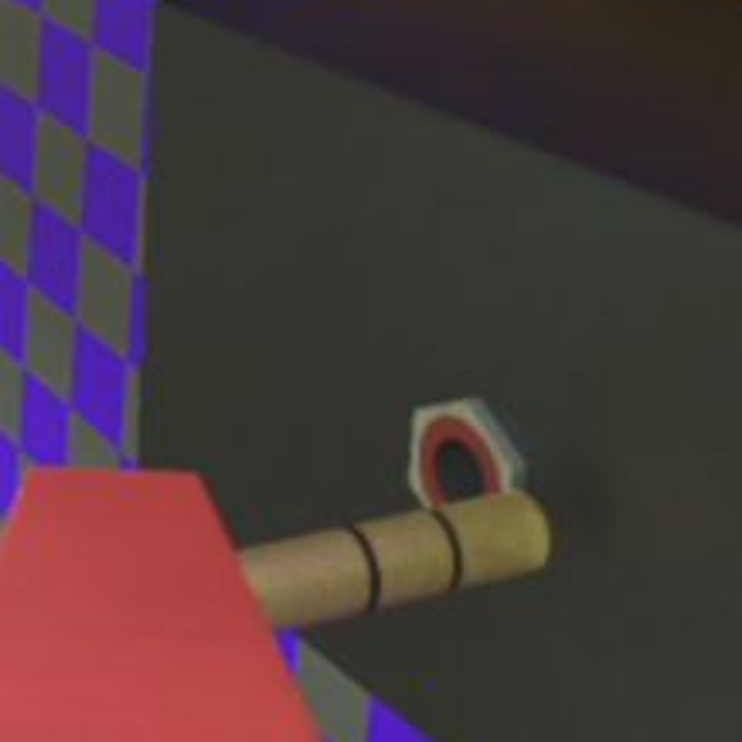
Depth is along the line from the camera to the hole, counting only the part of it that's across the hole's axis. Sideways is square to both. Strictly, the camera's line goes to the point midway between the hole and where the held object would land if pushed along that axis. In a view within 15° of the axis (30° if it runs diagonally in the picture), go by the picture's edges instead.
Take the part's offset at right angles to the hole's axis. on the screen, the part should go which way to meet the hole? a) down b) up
b
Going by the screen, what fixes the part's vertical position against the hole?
Bring it higher
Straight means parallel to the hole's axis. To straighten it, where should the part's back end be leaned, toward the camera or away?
It should be leaned toward the camera.
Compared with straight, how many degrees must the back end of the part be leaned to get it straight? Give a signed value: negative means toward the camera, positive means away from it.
-5°
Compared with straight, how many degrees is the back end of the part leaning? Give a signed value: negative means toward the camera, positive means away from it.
+5°
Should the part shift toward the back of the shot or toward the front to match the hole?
Toward the back
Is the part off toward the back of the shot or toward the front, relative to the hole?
Toward the front
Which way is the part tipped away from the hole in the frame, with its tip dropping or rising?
dropping
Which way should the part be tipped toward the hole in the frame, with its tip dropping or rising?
rising
